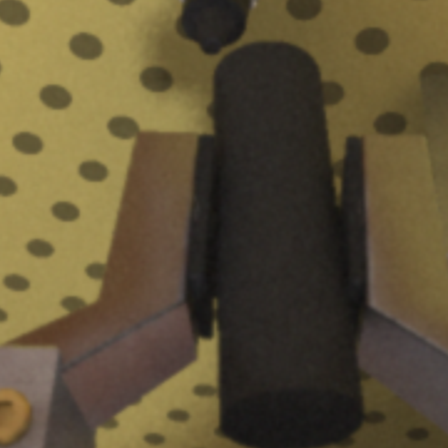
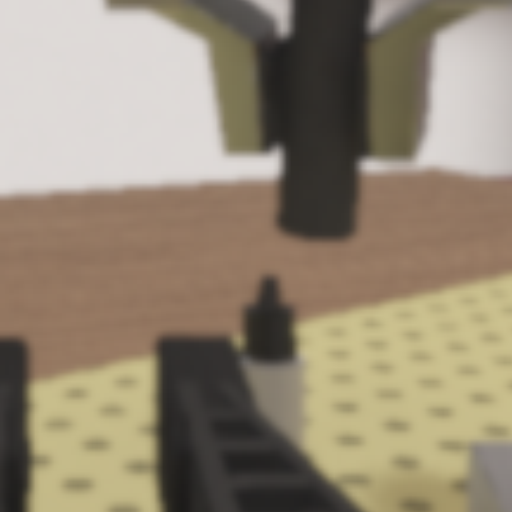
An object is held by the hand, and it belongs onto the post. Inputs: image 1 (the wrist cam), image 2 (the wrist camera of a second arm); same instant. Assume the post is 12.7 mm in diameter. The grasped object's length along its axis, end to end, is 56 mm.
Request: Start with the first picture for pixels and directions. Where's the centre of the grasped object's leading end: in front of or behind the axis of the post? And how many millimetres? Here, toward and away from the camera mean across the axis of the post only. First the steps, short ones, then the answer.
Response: The first picture: leading end at [266, 78], post at [211, 46]
The second picture: leading end at [315, 230], post at [269, 275]
Let g be the gap along the axis, d the offset away from the first picture's camera, and s the offset to the right in the first picture
s ≈ 9.4 mm
In the first picture it looks 3.9 mm out along the axis: 0.61 g + 0.79 d - 0.04 s = 3.9
In the second picture it looks 9.9 mm out along the axis: 0.97 g - 0.21 d - 0.08 s = 9.9
Solving: g = 10.4 mm, d = -2.6 mm
So: 2.6 mm in front
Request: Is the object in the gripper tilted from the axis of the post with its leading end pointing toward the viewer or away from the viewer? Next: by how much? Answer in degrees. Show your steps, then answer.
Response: Leading end at [266, 78]
50 mm back along its center line: [288, 373]
If it were straight, that would be at [253, 348]
The difference has a component of 24.7 px away from the viewer
At about 4.91 px/mm, that's 24.7 / 4.91 = 5.0 mm
Its tail end leans asin(5.0 / 50) = 6° that way, so its leading end points toward the viewer
So: 6° toward
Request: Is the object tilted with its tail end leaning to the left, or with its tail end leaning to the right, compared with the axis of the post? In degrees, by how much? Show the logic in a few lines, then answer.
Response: Leading end at [266, 78]
50 mm back along its center line: [288, 373]
If it were straight, that would be at [253, 348]
The difference has a component of 38.7 px to the right
At about 8.42 px/mm, that's 38.7 / 8.42 = 4.6 mm
Its tail end leans asin(4.6 / 50) = 5° that way, so its leading end points to the left
So: 5° right
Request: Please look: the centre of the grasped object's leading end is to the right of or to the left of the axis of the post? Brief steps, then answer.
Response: Leading end at [266, 78], post at [211, 46]
Gap along the axis ≈ 10.4 mm
Pushed straight on, it lands at [268, 39]
Its miss has a component of 56.6 px to the right
Scale that way ≈ 6.0 px/mm
Offset = 56.6 / 6.0 = 9.4 mm
So: right
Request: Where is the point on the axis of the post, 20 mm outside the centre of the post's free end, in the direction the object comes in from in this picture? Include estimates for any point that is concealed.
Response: [201, 126]
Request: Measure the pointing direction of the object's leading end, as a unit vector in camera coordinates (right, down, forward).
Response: [-0.04, -0.73, 0.69]
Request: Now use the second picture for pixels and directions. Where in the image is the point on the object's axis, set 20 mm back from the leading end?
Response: [321, 138]
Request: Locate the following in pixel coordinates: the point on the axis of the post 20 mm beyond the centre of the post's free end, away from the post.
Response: [269, 184]
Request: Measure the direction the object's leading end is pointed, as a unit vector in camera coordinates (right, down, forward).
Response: [-0.02, 0.98, 0.22]
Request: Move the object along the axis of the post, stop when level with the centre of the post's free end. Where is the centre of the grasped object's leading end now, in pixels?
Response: [315, 277]
